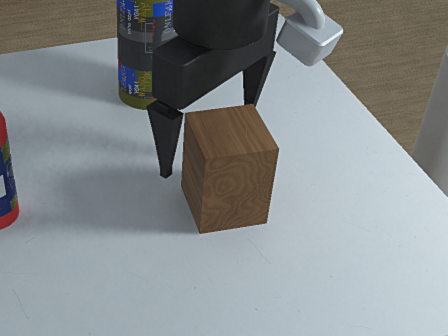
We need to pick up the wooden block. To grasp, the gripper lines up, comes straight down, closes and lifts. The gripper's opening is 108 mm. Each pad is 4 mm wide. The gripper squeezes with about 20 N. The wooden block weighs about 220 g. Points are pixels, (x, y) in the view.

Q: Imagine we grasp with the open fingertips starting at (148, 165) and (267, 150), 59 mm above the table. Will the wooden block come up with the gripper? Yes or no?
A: Yes
